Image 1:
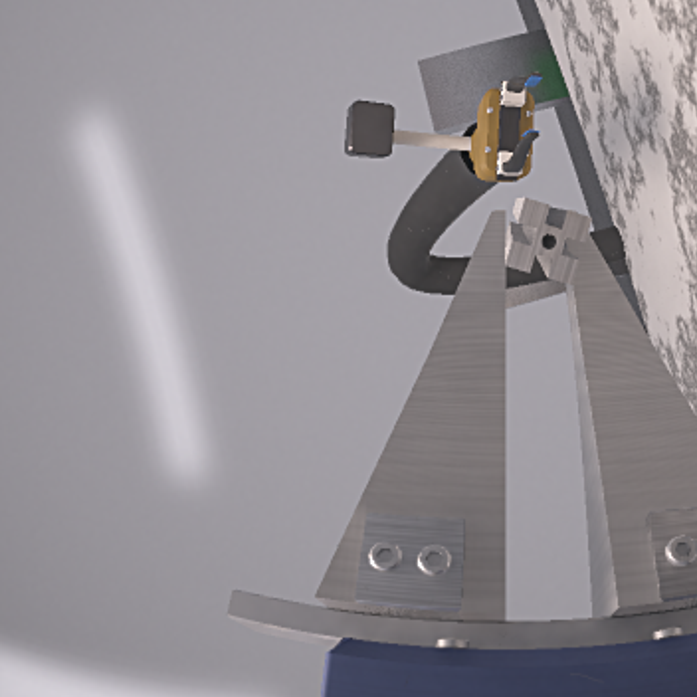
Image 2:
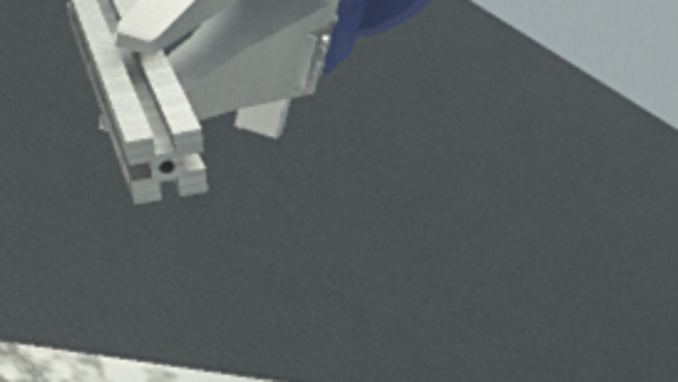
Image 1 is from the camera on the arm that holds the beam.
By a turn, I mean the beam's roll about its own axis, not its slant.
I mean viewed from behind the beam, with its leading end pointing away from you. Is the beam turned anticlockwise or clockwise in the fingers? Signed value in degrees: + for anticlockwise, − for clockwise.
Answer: -17
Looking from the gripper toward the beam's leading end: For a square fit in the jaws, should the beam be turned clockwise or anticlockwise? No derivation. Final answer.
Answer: anticlockwise
